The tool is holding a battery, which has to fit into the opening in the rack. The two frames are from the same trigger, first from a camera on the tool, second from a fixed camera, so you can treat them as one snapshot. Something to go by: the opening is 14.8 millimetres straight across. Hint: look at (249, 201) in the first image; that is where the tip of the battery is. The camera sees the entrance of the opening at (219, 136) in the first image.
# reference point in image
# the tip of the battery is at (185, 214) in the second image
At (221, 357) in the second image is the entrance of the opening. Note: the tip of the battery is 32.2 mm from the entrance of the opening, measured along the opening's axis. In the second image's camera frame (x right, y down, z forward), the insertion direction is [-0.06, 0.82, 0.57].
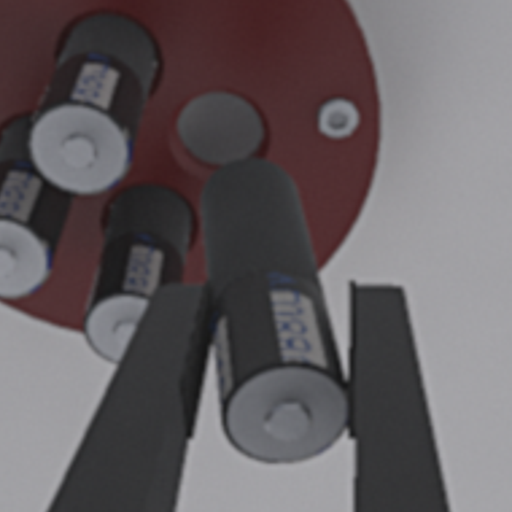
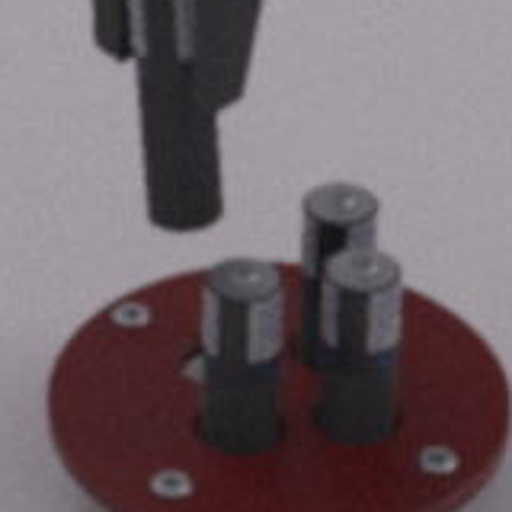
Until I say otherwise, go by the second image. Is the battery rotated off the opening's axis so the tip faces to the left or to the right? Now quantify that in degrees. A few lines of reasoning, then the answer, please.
Tip at (185, 214)
30 mm back along its center line: (175, 72)
If it were straight, that would be at (187, 77)
The difference has a component of 12.4 px to the left
At about 5.54 px/mm, that's 12.4 / 5.54 = 2.2 mm
Its tail end leans asin(2.2 / 30) = 4° that way, so its tip points to the right
Answer: 4° right
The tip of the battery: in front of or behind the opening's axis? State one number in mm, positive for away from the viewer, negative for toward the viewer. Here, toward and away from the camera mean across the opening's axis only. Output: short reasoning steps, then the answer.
The second image: tip at (185, 214), opening at (221, 357)
The first image: tip at (249, 201), opening at (219, 136)
Let g be the gap along the axis, d the offset away from the second image's camera, and s the offset to the right in the second image
s ≈ -7.2 mm
In the second image it looks 26.4 mm out along the axis: 0.81 g + 0.59 d = 26.4
In the first image it looks 5.2 mm across the axis (right is positive): 0.77 d - 0.63 s = 5.2
Solving: g = 32.0 mm, d = 0.9 mm
Answer: 0.9
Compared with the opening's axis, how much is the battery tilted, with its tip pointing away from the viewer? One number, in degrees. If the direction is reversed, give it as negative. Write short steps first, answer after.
Tip at (185, 214)
30 mm back along its center line: (175, 72)
If it were straight, that would be at (187, 77)
The difference has a component of 5.3 px away from the viewer
At about 2.92 px/mm, that's 5.3 / 2.92 = 1.8 mm
Its tail end leans asin(1.8 / 30) = 3° that way, so its tip points toward the viewer
Answer: -3
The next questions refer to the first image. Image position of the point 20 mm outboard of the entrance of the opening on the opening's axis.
(214, 189)
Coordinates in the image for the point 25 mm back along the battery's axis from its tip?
(265, 292)
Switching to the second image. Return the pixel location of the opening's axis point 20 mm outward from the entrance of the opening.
(223, 271)
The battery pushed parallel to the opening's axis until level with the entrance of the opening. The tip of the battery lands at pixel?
(184, 354)
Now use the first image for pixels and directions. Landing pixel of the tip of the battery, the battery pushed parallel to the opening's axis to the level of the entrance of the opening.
(252, 113)
